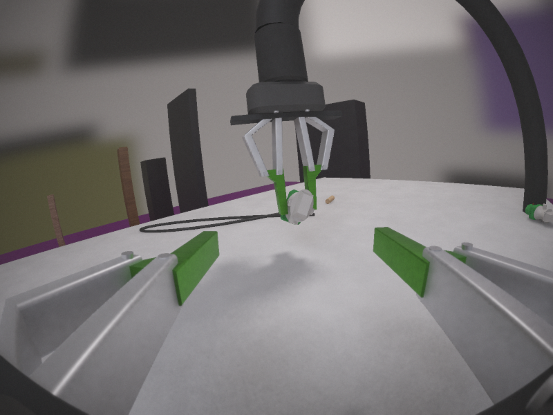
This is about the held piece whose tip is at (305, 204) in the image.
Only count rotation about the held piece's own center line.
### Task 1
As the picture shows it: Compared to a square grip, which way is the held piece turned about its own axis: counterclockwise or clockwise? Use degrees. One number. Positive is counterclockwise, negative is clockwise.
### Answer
-29
